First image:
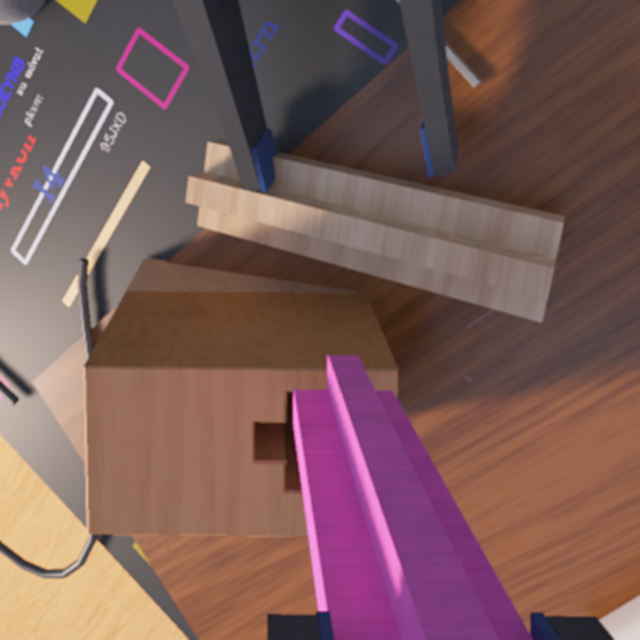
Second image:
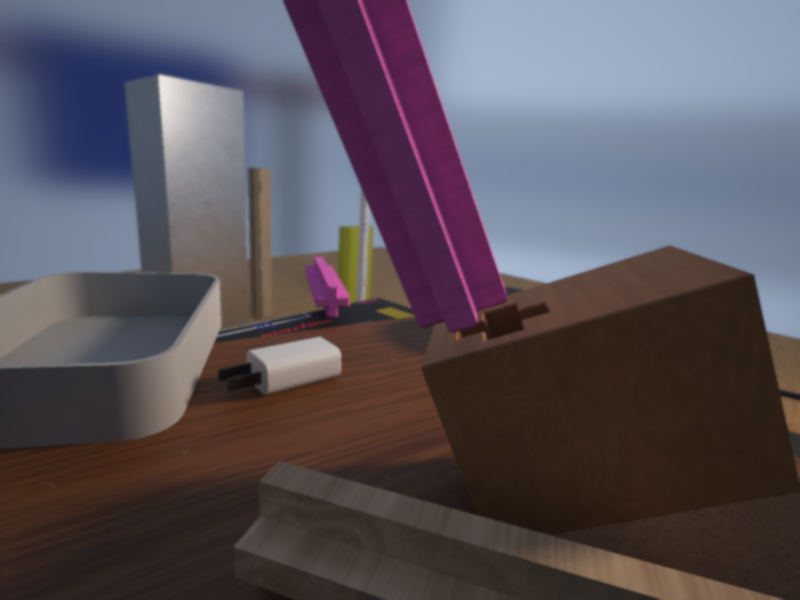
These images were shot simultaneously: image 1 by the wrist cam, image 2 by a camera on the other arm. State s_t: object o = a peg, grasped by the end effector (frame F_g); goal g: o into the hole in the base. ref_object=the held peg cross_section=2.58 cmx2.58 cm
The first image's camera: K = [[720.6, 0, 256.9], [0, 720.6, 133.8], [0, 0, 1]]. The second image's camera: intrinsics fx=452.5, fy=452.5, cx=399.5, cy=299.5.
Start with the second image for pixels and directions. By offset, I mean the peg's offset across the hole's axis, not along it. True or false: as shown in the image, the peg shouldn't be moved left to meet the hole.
True
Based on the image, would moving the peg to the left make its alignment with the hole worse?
Yes
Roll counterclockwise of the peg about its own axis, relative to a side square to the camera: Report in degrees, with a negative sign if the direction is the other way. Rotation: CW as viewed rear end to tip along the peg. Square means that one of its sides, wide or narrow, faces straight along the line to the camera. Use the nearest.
-7
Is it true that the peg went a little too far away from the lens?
No
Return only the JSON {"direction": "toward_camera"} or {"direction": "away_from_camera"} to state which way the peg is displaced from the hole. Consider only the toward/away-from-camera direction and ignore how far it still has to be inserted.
{"direction": "toward_camera"}
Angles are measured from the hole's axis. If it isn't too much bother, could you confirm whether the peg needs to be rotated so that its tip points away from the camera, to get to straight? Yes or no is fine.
No
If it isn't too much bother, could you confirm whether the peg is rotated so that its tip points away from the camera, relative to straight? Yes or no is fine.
Yes
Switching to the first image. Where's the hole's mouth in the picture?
[306, 442]
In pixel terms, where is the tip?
[342, 403]
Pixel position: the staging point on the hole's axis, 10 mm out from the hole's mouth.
[308, 463]
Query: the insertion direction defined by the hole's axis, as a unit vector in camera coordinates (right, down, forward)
[0.01, -0.11, 0.99]
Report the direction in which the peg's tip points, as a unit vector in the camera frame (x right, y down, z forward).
[0.00, 0.02, 1.00]
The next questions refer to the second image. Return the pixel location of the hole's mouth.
[501, 320]
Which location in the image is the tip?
[463, 311]
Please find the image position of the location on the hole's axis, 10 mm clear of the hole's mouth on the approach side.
[491, 291]
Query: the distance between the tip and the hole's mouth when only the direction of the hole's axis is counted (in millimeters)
10.9
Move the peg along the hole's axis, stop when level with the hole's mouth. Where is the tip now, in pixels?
[475, 346]
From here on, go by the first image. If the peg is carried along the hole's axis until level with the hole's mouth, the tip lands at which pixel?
[337, 384]
